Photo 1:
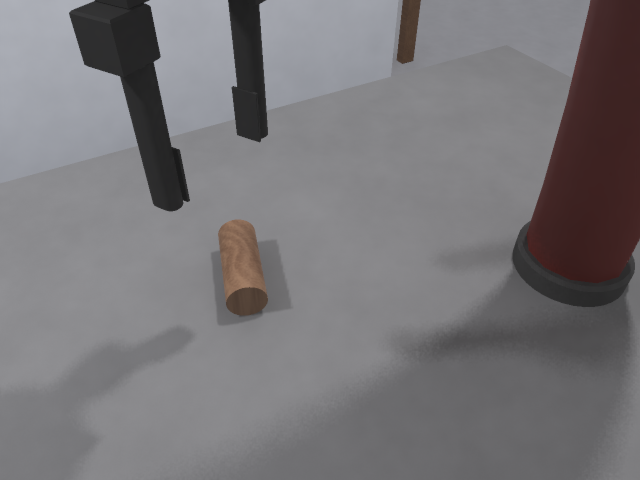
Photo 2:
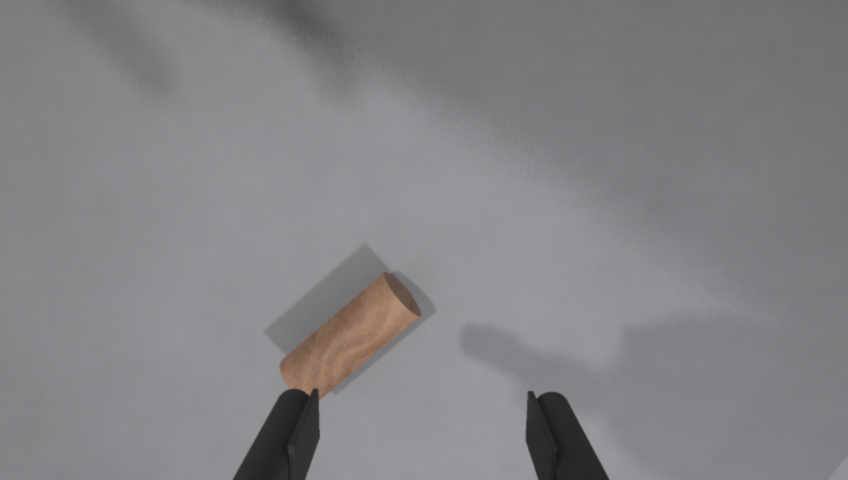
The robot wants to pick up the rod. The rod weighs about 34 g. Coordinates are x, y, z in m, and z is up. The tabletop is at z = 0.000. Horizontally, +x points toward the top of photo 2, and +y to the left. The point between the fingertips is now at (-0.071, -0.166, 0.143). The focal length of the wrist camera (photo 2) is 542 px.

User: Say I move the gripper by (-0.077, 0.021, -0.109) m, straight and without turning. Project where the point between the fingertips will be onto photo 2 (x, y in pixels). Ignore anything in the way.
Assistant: (383, 443)

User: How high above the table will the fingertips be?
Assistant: 0.035 m

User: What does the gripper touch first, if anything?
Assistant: Nothing

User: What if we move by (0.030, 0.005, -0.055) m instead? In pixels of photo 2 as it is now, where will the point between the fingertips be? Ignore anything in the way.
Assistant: (409, 275)

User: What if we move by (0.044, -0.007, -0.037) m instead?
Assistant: (442, 249)

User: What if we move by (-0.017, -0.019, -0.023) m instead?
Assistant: (476, 425)

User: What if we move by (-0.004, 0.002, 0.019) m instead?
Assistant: (416, 460)
